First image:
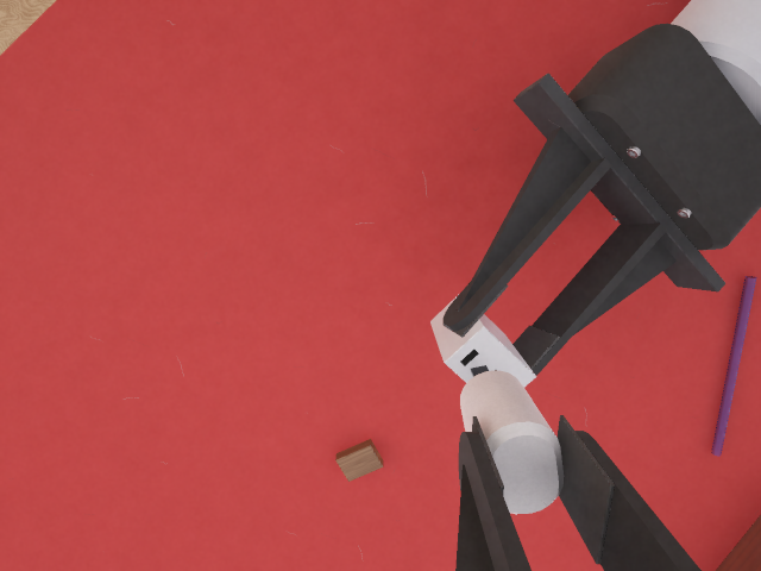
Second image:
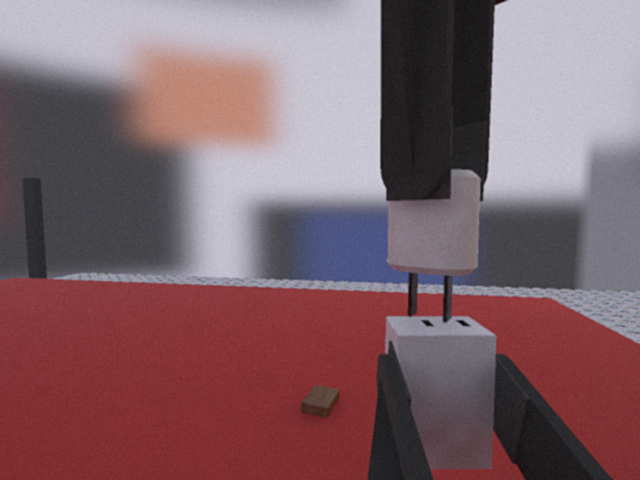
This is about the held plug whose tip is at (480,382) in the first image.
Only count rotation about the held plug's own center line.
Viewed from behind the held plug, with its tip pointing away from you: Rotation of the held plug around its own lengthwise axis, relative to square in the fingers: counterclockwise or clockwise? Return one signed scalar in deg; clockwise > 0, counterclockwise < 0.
-12
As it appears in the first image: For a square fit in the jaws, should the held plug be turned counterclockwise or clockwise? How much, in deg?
clockwise, 12°
